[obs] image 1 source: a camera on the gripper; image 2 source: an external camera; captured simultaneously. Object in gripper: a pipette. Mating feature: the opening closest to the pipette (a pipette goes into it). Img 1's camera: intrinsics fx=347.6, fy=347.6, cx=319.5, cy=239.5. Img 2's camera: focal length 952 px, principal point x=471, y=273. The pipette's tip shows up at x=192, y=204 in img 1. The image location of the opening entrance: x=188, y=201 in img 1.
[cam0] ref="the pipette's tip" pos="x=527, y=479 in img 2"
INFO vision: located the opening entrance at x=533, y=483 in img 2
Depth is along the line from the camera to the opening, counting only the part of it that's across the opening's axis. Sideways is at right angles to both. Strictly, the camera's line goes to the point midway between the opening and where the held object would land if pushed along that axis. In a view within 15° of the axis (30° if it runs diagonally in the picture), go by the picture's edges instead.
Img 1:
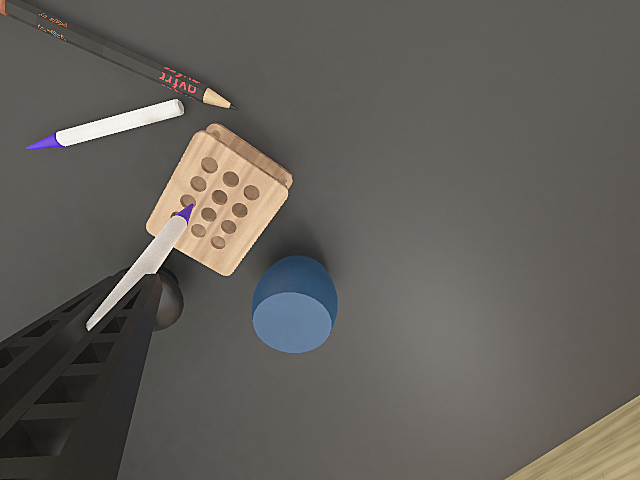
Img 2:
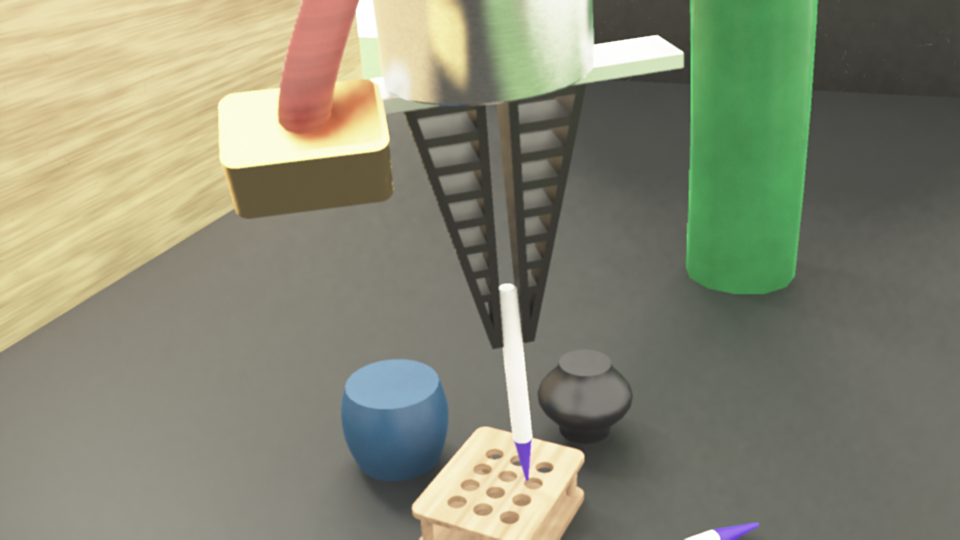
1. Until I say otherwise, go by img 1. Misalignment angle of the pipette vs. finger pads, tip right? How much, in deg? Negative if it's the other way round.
-0.4

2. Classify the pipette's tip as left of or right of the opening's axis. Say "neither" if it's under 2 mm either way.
right
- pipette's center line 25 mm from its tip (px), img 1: x=176, y=225
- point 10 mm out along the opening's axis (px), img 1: x=180, y=209
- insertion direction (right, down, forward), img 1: [0.03, -0.47, 0.88]
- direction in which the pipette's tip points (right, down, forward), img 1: [-0.03, -0.48, 0.88]
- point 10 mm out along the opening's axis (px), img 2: x=533, y=464
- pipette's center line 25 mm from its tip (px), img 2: x=521, y=432
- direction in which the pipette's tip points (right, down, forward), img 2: [0.11, 0.90, 0.43]
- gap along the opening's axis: 2 mm
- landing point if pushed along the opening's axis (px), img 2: x=527, y=482
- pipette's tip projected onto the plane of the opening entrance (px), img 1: x=193, y=203

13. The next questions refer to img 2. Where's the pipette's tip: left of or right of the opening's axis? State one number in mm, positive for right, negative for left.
-3

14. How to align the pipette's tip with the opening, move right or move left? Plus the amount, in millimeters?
3 mm right
